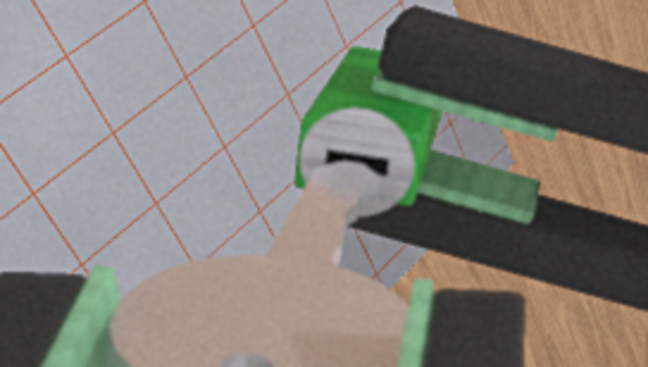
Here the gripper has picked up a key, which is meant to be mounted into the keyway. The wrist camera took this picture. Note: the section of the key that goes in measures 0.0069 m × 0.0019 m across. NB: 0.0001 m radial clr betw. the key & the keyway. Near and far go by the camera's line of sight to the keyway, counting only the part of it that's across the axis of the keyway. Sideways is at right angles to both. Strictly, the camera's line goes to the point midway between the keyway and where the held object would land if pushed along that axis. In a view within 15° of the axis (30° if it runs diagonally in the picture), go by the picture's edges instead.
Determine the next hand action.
It's lined up and straight, so slide it straight in.
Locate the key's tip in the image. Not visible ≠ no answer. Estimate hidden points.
x=352, y=170
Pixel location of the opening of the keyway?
x=357, y=162
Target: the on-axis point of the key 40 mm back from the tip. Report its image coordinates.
x=264, y=346
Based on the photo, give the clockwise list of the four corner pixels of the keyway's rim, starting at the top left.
x=326, y=148, x=389, y=158, x=387, y=176, x=324, y=166
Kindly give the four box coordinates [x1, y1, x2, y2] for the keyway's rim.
[324, 148, 389, 176]
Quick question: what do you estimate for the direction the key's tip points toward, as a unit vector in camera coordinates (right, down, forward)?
[0.00, -0.28, 0.96]
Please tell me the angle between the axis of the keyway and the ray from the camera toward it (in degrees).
22°
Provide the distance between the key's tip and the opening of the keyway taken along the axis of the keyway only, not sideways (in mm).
2 mm
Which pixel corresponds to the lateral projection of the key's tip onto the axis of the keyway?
x=353, y=170
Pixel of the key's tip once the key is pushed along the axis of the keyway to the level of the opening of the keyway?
x=356, y=162
